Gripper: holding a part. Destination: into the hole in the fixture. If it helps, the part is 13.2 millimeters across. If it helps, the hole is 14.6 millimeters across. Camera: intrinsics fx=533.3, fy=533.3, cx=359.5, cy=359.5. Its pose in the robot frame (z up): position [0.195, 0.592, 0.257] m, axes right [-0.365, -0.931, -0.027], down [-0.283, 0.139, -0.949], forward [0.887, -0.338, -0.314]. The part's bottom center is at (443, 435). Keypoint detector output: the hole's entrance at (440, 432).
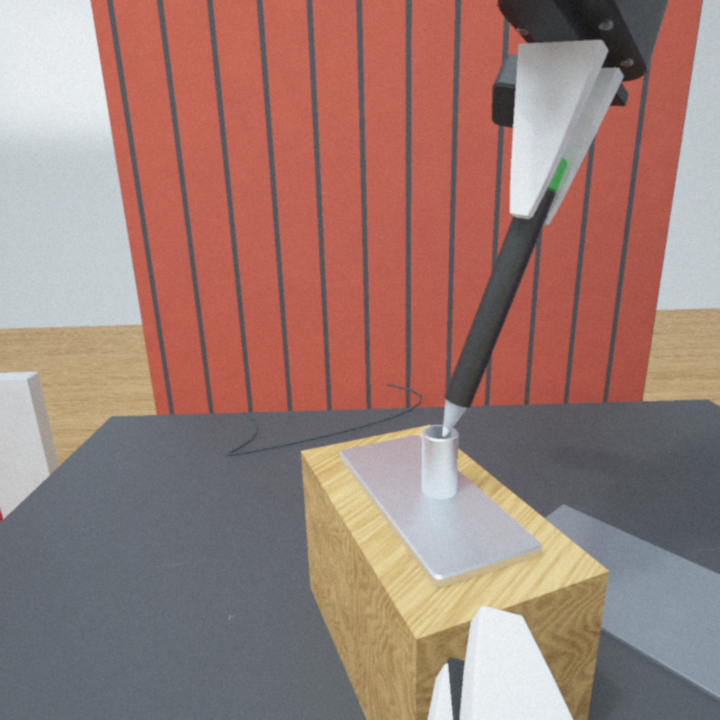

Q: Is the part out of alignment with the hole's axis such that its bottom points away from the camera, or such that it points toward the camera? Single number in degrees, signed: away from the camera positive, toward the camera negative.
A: -4

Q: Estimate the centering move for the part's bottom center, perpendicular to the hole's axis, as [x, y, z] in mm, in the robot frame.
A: [4.8, -0.8, 0.0]

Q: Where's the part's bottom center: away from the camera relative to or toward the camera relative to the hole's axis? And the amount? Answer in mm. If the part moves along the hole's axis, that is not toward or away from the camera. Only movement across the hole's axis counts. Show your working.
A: Bottom at (443, 435), hole at (440, 432)
Gap along the axis ≈ 0.4 mm
Pushed straight in, it lands at (443, 436)
Its miss has a component of 4.2 px toward the camera
Scale that way ≈ 0.92 px/mm
Offset = 4.2 / 0.92 = 4.6 mm
Final answer: Toward, 4.6 mm

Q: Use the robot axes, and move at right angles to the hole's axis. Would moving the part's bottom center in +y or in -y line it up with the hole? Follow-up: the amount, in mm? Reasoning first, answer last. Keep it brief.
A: Move right ≈ -1.8 mm, along [-0.50, -0.86, 0.00]
Move away from the camera ≈ 4.5 mm, along [0.86, -0.50, 0.00]
y: -1.8 × -0.86 + 4.5 × -0.5 = -0.7 mm
Final answer: -y, 0.7 mm

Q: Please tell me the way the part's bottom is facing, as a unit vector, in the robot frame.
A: [0.11, 0.30, -0.95]

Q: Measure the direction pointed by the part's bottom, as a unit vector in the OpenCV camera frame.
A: [-0.29, 0.91, 0.29]

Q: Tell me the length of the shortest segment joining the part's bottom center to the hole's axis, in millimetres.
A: 4.8 mm
